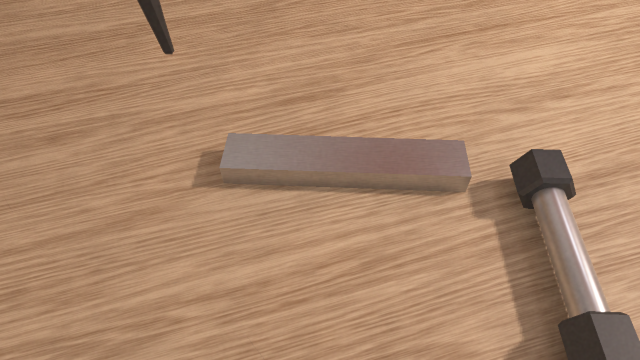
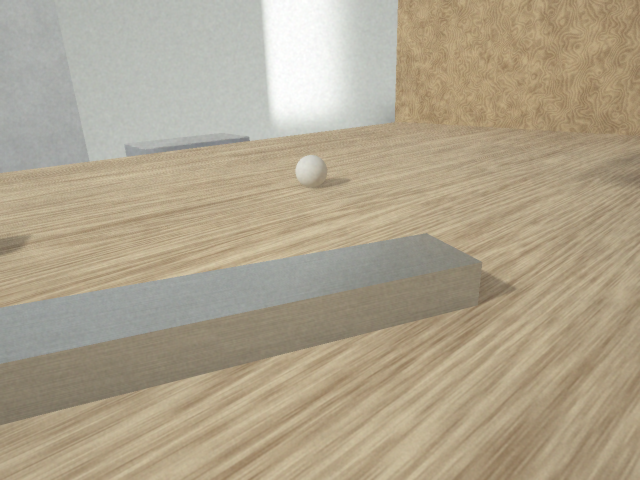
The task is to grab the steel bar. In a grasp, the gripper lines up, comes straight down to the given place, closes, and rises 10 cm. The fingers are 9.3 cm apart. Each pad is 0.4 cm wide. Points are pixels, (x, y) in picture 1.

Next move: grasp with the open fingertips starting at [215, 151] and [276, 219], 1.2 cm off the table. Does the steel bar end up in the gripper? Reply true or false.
false
